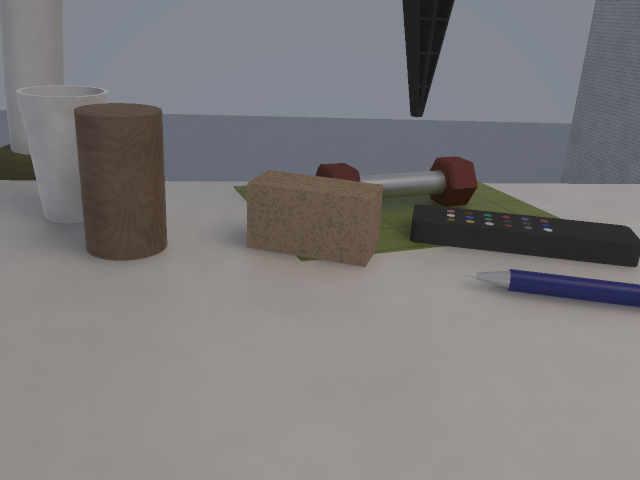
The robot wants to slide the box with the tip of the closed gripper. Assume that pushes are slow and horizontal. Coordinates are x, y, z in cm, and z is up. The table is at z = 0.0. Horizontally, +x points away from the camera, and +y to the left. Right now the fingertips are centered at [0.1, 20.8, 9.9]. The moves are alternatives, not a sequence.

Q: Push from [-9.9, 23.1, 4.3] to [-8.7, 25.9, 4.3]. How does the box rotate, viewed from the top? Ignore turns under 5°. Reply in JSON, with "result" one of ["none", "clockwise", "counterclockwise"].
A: {"result": "none"}

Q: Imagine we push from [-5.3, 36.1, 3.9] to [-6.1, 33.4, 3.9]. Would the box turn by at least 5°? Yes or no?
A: No

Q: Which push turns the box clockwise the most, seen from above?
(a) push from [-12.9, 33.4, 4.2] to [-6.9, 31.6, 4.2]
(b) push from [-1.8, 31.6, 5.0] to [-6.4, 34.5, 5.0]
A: (a)

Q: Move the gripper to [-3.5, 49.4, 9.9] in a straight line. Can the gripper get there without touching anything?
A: No.
